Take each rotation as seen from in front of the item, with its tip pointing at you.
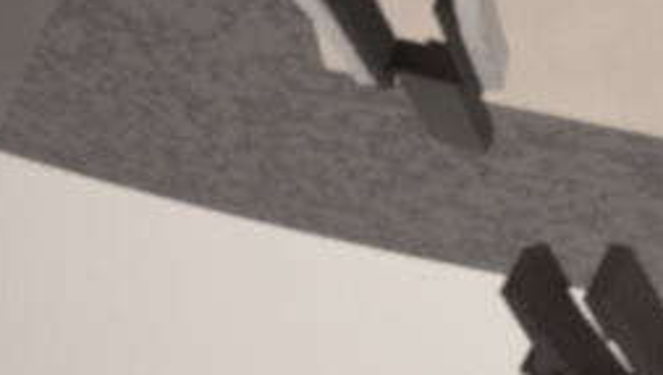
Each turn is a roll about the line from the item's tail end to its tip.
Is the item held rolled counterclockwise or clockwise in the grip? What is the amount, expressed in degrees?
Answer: Counterclockwise, 11°
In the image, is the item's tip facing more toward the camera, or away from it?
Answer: Away
